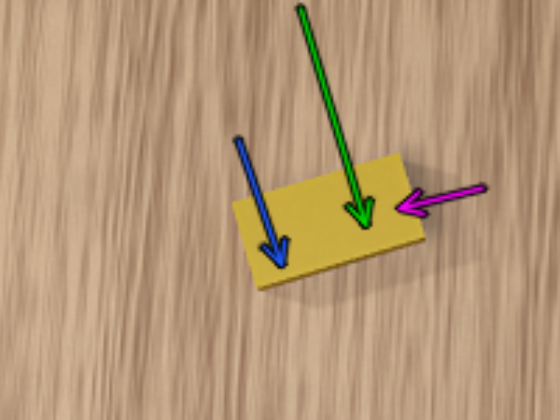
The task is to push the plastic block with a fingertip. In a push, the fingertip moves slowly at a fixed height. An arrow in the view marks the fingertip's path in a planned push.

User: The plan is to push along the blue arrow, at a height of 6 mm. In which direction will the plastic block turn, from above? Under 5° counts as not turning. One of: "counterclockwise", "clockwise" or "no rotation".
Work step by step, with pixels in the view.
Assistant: The push goes from [238, 140] to [281, 264].
In the view, it goes mostly down.
The center of mass is at [329, 222].
The push's line passes left of the center of mass.
Pushing down, left of the center of mass, turns it counterclockwise.
Answer: counterclockwise
